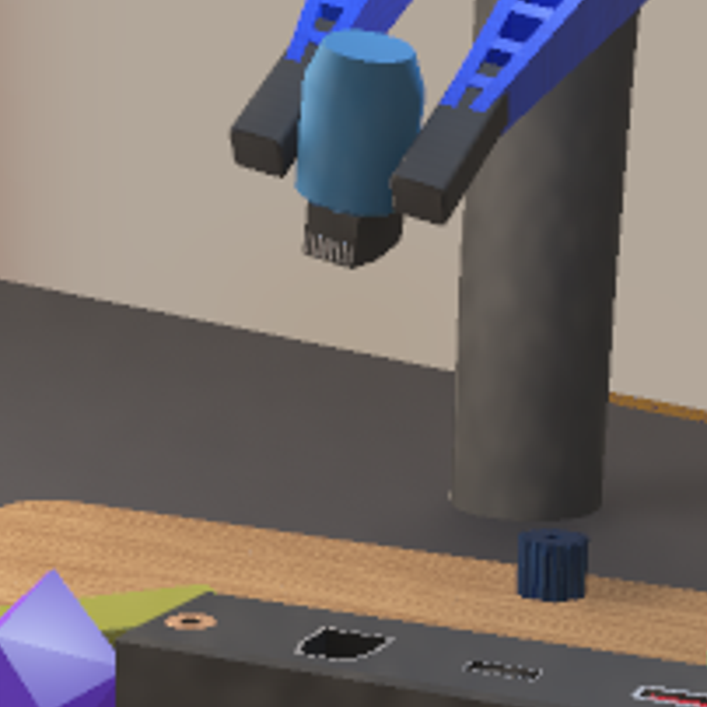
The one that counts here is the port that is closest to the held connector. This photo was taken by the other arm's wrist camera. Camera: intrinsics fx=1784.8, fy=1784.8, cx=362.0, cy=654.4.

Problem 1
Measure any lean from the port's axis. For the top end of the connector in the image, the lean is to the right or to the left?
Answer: right

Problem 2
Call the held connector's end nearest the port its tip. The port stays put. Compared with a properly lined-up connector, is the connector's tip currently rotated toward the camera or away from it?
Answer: The tip is rotated 20° away from the camera.

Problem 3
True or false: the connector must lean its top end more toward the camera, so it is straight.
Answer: False
